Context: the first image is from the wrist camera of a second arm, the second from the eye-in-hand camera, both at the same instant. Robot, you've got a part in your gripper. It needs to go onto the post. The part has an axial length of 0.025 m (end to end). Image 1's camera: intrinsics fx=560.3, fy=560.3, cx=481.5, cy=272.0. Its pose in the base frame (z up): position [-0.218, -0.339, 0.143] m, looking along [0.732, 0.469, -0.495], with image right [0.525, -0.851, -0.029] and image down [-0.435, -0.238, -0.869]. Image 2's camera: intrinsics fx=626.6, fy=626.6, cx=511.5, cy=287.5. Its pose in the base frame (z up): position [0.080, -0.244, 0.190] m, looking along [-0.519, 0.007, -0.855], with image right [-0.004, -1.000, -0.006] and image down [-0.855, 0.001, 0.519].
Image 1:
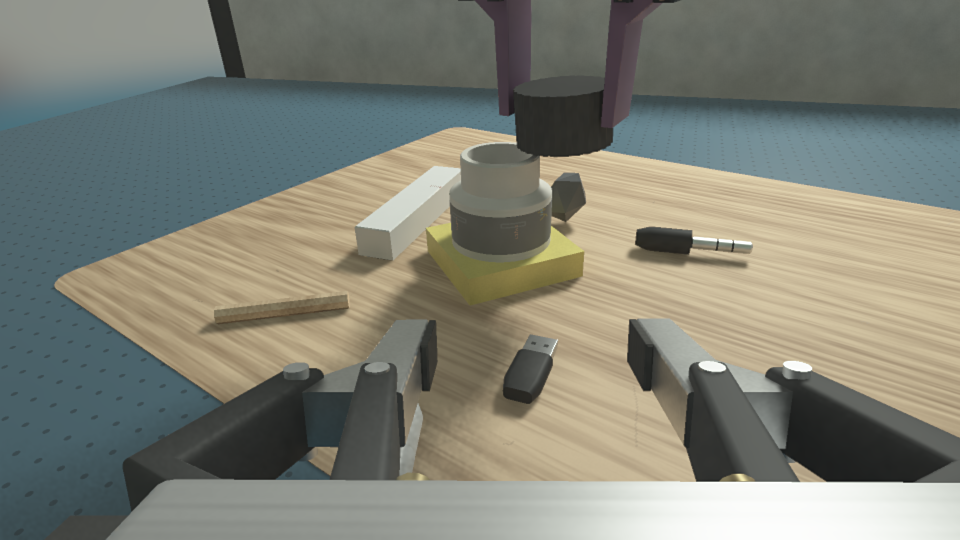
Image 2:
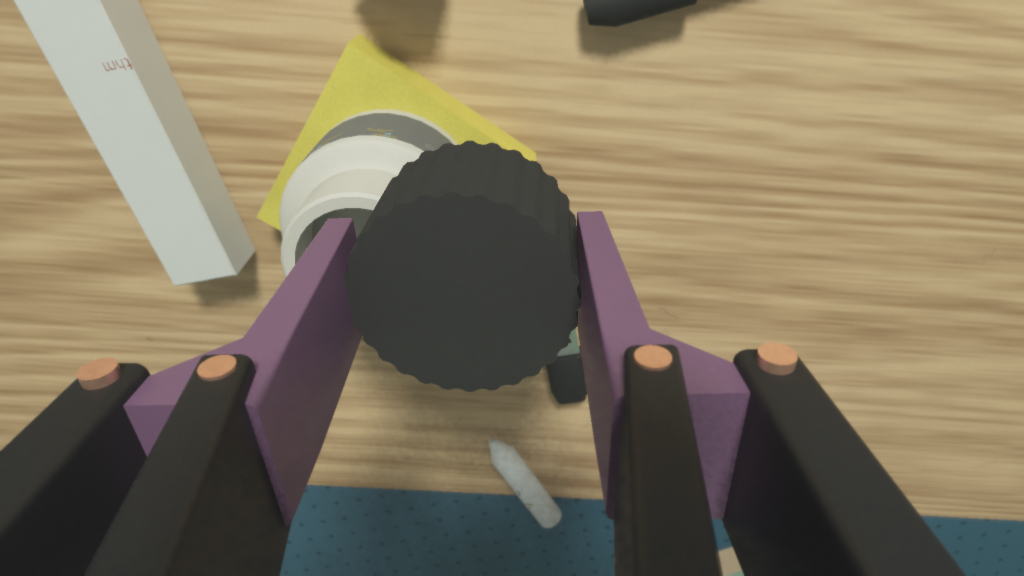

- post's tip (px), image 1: [499, 153]
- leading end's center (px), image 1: [564, 142]
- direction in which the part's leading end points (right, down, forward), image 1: [0.09, 0.87, 0.48]
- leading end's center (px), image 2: [476, 237]
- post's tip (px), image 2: [361, 268]
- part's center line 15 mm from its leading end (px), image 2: [468, 273]
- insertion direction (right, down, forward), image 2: [0.01, -0.52, 0.85]
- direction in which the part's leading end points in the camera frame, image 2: [0.06, -0.54, 0.84]
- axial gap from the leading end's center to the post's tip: 6 mm
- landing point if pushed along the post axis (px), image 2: [478, 226]
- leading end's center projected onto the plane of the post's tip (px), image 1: [563, 154]
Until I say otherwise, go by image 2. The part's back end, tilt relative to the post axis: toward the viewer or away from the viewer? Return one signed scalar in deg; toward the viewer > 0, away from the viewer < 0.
-2.2
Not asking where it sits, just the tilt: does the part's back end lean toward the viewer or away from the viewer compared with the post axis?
away
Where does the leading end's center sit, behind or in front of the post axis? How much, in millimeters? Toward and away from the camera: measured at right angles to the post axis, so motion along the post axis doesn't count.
20 mm in front
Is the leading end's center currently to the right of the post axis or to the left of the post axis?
right
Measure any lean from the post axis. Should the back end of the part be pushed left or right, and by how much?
Right, 2.6°
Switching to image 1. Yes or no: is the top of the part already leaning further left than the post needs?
yes
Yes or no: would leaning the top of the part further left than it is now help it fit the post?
no
